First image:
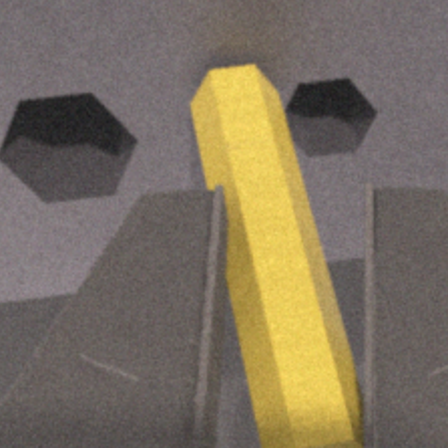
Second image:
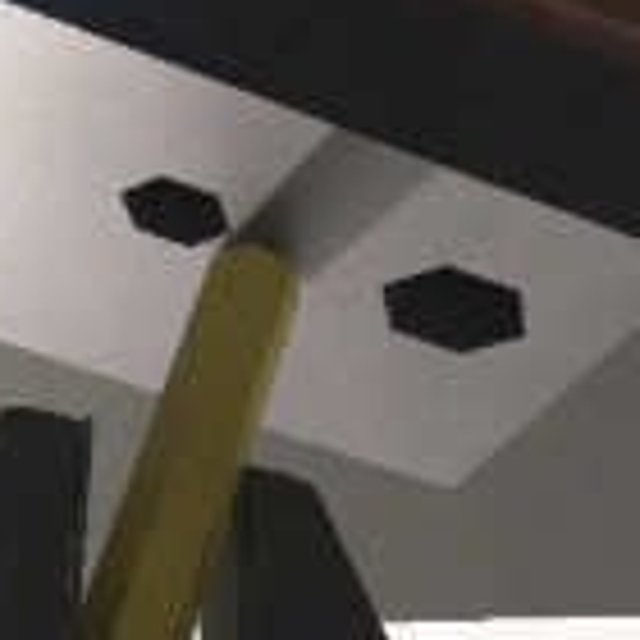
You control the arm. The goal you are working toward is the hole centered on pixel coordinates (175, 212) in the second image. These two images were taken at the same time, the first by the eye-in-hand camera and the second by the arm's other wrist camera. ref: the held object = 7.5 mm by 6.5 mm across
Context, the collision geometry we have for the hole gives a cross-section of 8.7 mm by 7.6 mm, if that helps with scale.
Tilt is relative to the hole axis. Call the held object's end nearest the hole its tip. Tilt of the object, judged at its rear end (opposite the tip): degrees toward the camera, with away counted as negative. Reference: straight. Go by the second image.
9°
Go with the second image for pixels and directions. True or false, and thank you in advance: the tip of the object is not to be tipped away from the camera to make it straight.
True
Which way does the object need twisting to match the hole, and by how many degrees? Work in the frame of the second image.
Counterclockwise, 4°
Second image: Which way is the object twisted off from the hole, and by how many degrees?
Clockwise, 4°
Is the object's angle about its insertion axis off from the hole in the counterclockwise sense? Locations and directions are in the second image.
No.
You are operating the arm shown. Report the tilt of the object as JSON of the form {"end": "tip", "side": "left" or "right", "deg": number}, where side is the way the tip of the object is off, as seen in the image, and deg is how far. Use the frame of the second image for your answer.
{"end": "tip", "side": "right", "deg": 5}
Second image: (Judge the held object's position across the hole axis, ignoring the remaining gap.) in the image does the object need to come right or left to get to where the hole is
left
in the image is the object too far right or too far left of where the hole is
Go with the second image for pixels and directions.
too far right
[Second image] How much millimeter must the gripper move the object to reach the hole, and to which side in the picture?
7.0 mm to the left
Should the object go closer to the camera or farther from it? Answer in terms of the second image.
Closer
